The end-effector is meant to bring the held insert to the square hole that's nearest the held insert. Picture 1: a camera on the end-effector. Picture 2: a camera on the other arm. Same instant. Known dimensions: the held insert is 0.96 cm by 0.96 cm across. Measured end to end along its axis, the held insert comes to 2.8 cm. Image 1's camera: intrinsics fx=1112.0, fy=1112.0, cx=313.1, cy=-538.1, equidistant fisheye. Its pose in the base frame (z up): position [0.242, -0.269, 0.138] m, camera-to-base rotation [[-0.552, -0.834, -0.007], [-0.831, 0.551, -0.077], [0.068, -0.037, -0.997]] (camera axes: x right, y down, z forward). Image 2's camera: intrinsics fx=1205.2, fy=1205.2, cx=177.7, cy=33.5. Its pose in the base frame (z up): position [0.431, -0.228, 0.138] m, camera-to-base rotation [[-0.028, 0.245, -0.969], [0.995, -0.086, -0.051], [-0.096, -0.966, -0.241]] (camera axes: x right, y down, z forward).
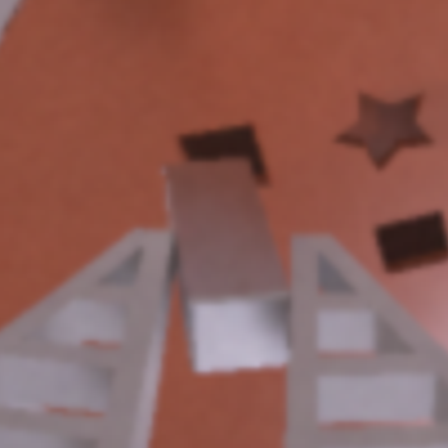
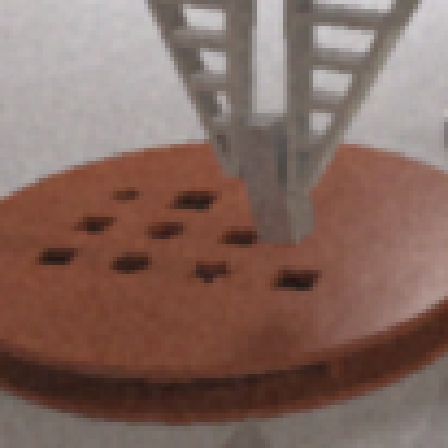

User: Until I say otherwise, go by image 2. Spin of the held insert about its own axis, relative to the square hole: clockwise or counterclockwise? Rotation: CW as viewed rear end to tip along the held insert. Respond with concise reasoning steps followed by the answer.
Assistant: Across its tip, its midline runs from (272, 235) to (304, 237)
Matched to the square hole, that would run from (271, 237) to (306, 235)
So it's rolled about 12° clockwise
Answer: Clockwise

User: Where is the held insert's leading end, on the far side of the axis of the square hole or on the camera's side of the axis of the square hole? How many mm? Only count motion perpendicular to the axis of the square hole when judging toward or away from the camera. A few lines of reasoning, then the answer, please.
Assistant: Image 2: tip at (288, 236), square hole at (294, 279)
Image 1: tip at (207, 192), square hole at (223, 161)
Let g be the gap along the axis, d the offset away from image 2's camera, and s the offset to the right in image 2
s ≈ -0.6 mm
In image 2 it looks 9.6 mm out along the axis: 0.9 g + 0.44 d = 9.6
In image 1 it looks -1.9 mm across the axis (right is positive): 0.56 d - 0.83 s = -1.9
Solving: g = 12.8 mm, d = -4.3 mm
Answer: Camera's side, 4.3 mm

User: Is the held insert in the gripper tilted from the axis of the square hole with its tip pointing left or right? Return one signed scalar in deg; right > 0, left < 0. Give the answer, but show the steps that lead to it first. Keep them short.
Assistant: Tip at (288, 236)
20 mm back along its center line: (268, 154)
If it were straight, that would be at (281, 152)
The difference has a component of 13.3 px left
At about 4.52 px/mm, that's 13.3 / 4.52 = 2.9 mm
Its rear end leans asin(2.9 / 20) = 8° that way, so its tip points right
Answer: 8

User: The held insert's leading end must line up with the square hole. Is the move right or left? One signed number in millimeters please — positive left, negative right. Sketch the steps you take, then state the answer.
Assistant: Tip at (288, 236), square hole at (294, 279)
Gap along the axis ≈ 12.7 mm
Pushed straight in, it lands at (292, 287)
Its miss has a component of 2.5 px left
Scale that way ≈ 4.36 px/mm
Offset = 2.5 / 4.36 = 0.6 mm
Answer: -0.6
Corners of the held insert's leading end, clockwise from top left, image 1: (168, 164), (242, 159), (245, 218), (171, 224)
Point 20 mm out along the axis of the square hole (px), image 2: (288, 198)
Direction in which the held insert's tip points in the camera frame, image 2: [0.24, 0.95, 0.22]
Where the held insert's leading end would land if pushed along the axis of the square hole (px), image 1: (208, 137)
